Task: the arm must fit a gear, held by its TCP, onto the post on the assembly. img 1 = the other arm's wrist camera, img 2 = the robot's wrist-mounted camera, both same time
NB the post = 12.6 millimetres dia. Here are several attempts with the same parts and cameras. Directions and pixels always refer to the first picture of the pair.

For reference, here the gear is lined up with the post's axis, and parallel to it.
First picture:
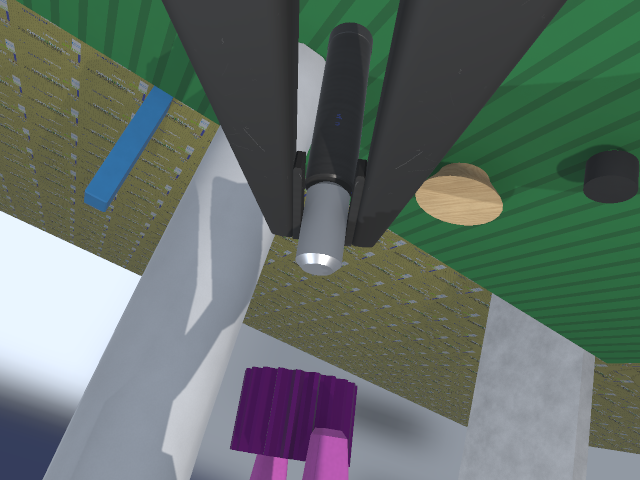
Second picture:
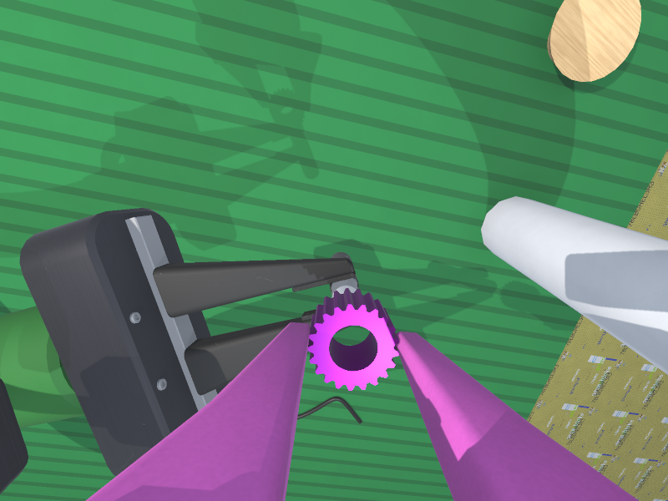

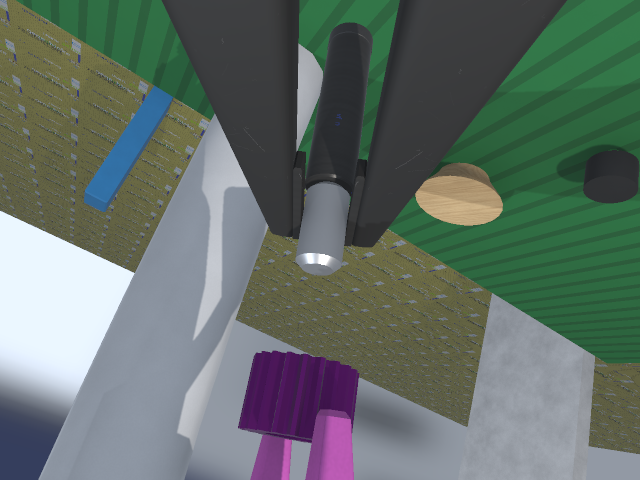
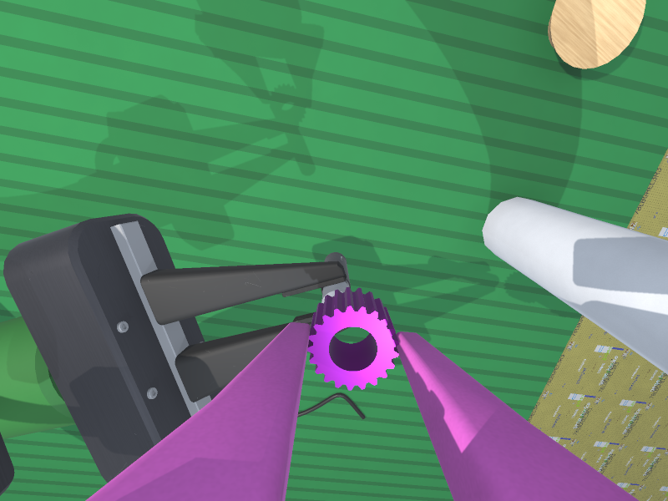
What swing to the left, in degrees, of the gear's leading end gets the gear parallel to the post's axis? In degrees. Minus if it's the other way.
1.5
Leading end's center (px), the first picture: (306, 365)
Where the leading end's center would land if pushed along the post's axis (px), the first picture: (319, 276)

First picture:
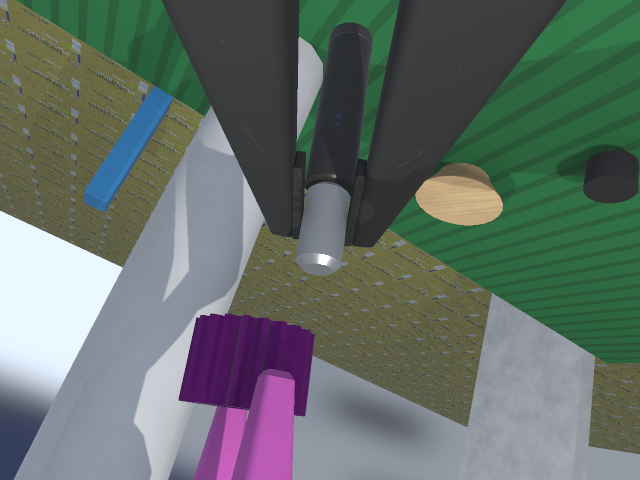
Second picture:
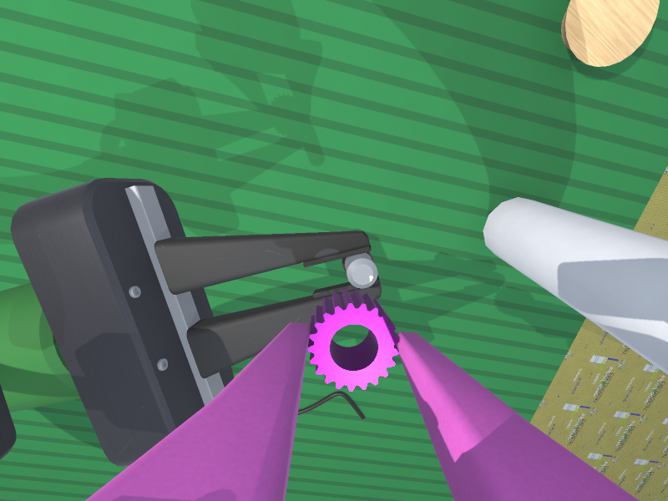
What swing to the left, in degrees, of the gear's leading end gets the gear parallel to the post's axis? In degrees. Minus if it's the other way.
-1.5
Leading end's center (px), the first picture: (256, 328)
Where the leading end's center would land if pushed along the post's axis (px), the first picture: (271, 248)

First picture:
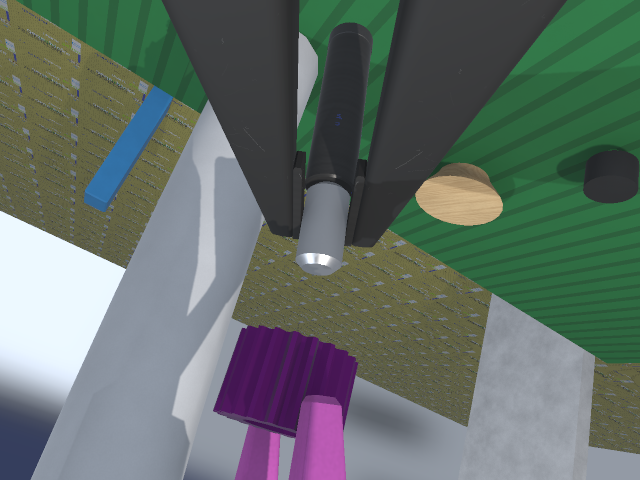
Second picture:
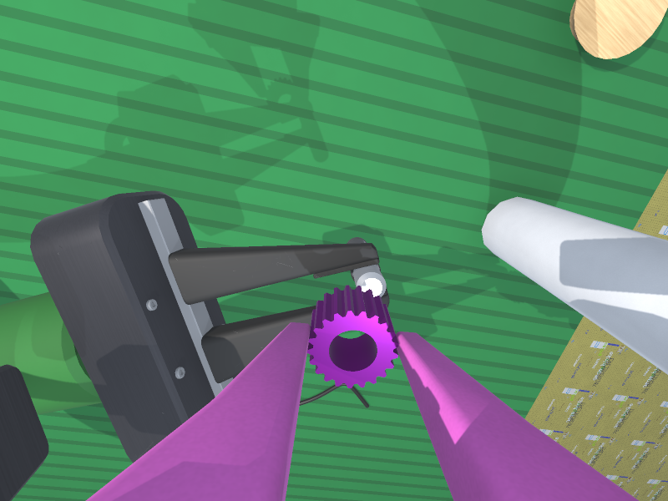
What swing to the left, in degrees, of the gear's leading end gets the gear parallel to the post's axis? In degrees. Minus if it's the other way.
7.1
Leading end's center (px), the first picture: (298, 348)
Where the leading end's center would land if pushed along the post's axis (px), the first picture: (313, 253)

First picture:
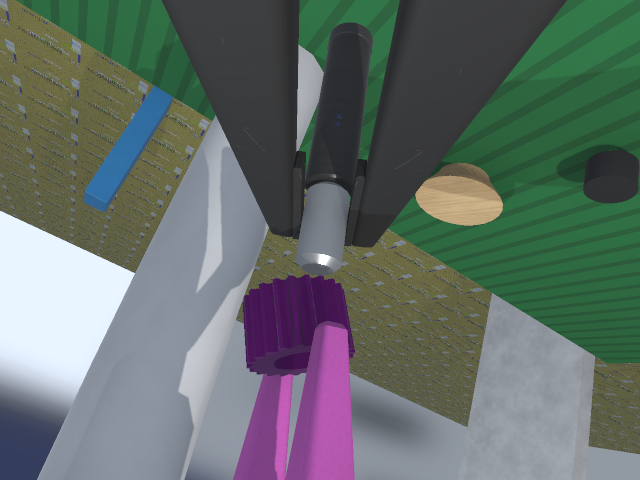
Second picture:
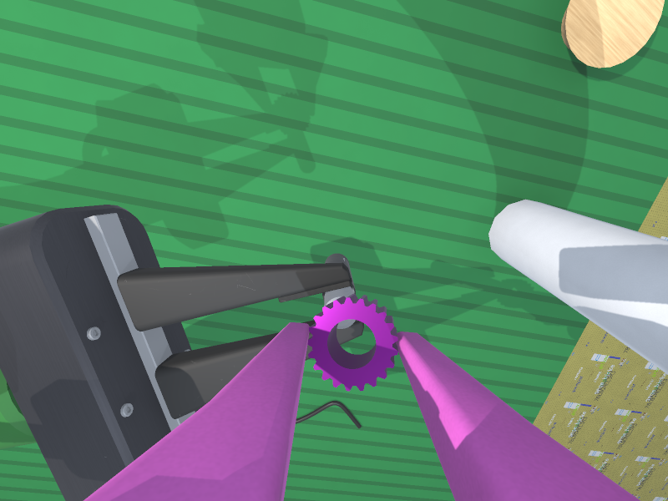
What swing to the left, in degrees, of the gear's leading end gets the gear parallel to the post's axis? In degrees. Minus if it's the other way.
-15.3
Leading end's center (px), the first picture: (293, 297)
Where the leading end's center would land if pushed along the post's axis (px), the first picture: (297, 272)

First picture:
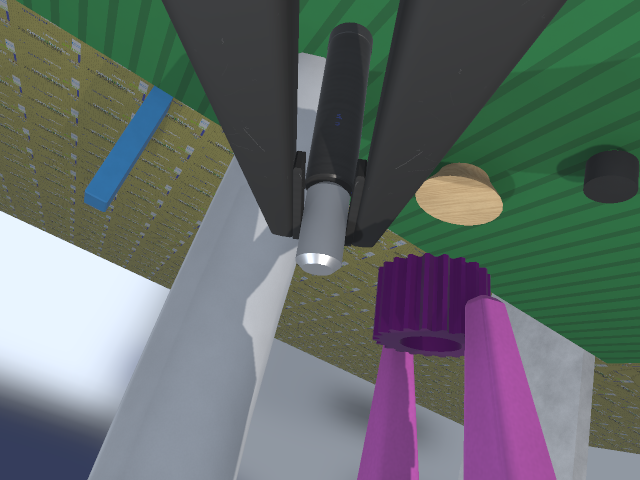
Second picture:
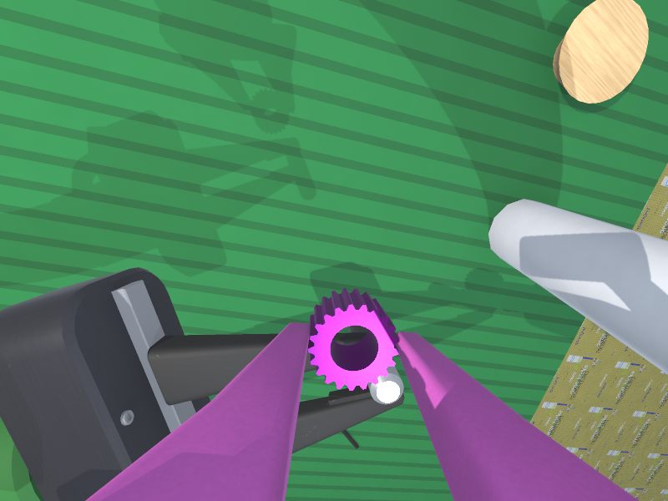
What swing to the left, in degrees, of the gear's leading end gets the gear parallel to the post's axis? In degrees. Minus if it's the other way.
0.0
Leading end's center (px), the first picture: (432, 275)
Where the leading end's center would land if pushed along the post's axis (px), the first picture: (432, 274)
